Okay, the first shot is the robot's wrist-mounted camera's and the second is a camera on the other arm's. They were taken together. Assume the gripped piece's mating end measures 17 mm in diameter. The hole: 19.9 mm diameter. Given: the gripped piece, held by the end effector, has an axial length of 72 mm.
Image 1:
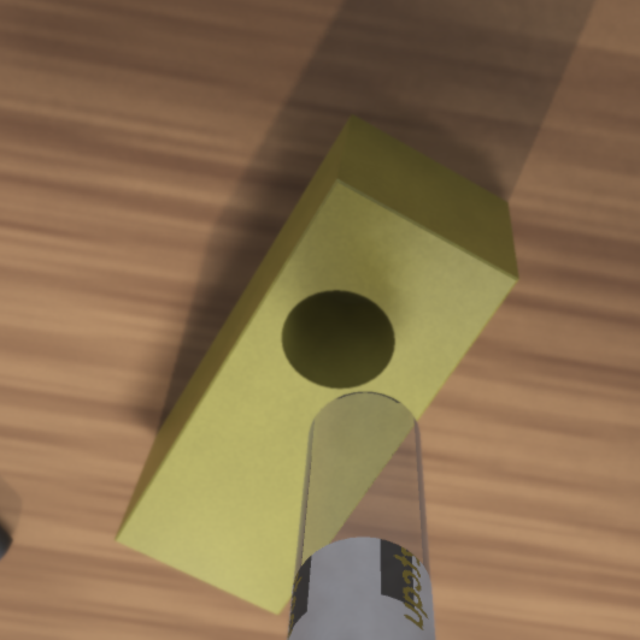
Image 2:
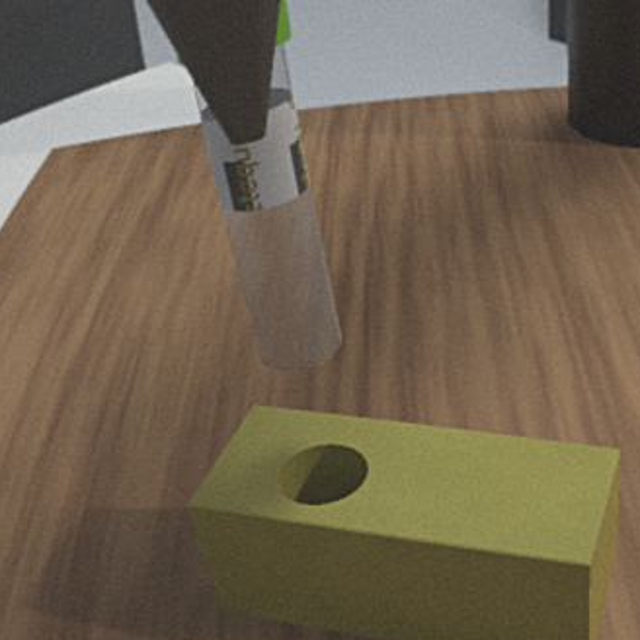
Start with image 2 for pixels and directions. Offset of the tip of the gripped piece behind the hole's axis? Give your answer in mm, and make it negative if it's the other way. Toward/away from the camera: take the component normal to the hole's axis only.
6.3
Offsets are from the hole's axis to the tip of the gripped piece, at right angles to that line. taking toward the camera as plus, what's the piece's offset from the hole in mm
-6.3 mm
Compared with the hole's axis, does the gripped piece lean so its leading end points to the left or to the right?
right
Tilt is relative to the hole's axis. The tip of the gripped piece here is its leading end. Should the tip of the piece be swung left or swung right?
It should be swung left.
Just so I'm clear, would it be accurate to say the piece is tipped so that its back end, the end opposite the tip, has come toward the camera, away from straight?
No
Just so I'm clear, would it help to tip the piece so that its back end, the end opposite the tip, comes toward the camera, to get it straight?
Yes
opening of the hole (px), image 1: (338, 340)
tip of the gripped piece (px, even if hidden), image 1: (364, 437)
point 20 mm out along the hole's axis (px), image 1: (327, 404)
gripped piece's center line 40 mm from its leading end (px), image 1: (361, 622)
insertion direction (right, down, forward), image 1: [0.01, -0.40, 0.92]
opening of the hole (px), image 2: (322, 473)
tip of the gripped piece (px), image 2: (301, 351)
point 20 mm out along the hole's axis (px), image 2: (307, 398)
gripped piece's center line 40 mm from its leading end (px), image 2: (259, 168)
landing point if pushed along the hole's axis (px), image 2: (321, 455)
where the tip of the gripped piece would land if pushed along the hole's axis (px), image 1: (374, 344)
